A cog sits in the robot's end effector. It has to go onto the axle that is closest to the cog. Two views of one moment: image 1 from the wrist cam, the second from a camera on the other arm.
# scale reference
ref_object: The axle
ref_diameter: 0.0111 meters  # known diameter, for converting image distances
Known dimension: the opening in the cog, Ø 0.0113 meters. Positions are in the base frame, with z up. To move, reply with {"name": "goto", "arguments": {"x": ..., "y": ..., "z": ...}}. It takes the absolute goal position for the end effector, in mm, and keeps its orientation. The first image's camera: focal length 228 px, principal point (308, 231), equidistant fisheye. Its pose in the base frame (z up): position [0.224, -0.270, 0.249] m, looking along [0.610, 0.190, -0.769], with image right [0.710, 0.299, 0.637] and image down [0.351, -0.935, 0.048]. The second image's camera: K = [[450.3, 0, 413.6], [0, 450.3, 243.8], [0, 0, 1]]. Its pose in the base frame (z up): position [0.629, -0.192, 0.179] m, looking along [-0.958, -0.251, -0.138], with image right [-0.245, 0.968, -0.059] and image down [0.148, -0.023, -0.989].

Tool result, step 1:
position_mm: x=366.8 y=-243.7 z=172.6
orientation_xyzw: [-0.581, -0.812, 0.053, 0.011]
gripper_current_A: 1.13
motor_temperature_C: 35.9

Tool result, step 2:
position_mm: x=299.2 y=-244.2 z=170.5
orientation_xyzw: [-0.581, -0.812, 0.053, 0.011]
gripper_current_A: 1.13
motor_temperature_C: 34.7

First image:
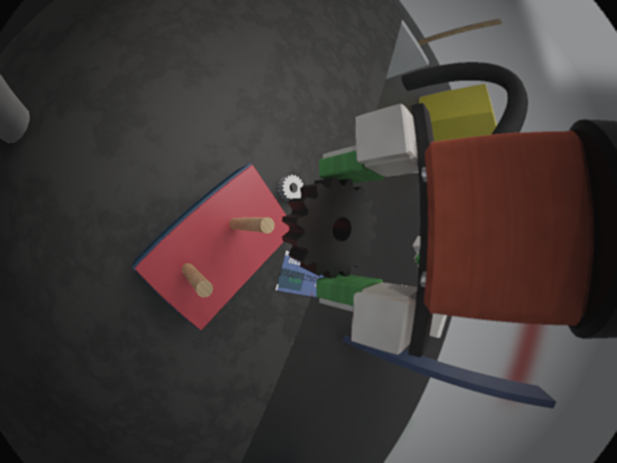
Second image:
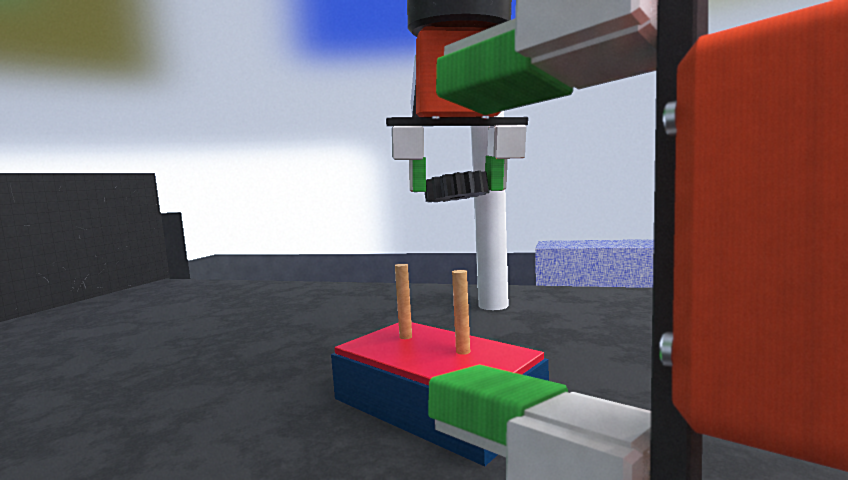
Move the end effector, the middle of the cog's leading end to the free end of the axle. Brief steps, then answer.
Now at x=299.2 y=-244.2 z=170.5
Move by x=-0.6 y=-1.2 z=-55.7
x: 299.2 - 0.6 = 298.6
y: -244.2 - 1.2 = -245.4
z: 170.5 - 55.7 = 114.8
Final answer: {"name": "goto", "arguments": {"x": 298.6, "y": -245.4, "z": 114.8}}

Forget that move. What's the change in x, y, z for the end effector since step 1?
x=-67.6 y=-0.5 z=-2.1

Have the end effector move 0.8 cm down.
{"name": "goto", "arguments": {"x": 299.2, "y": -244.2, "z": 162.5}}

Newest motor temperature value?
34.7 C
